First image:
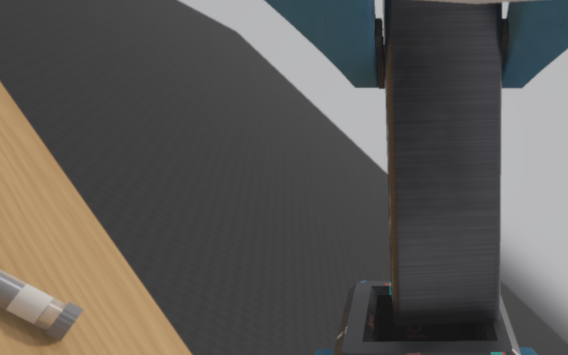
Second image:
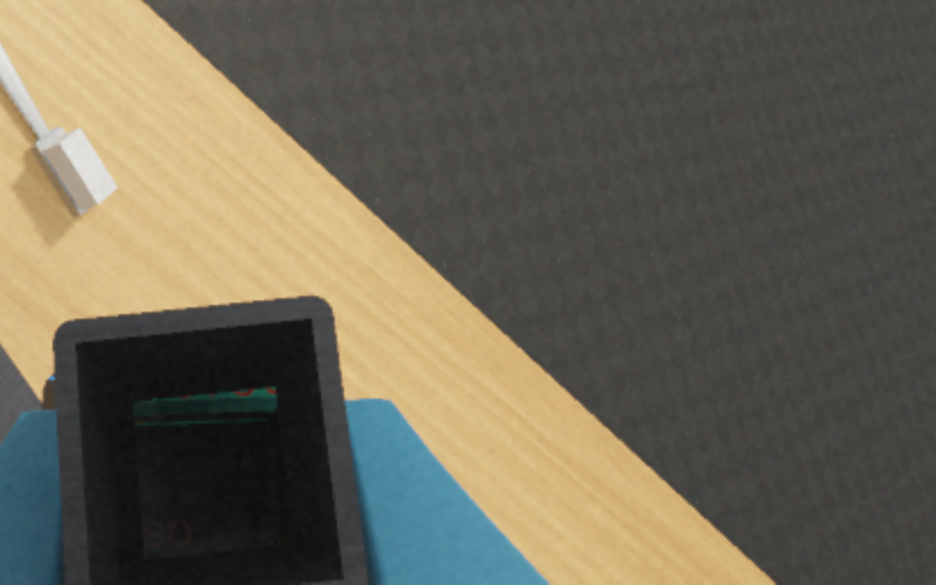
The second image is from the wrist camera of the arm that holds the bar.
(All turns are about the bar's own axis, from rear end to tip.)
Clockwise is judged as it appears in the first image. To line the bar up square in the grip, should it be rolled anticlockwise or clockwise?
Clockwise
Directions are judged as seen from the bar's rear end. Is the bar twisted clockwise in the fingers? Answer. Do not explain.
No
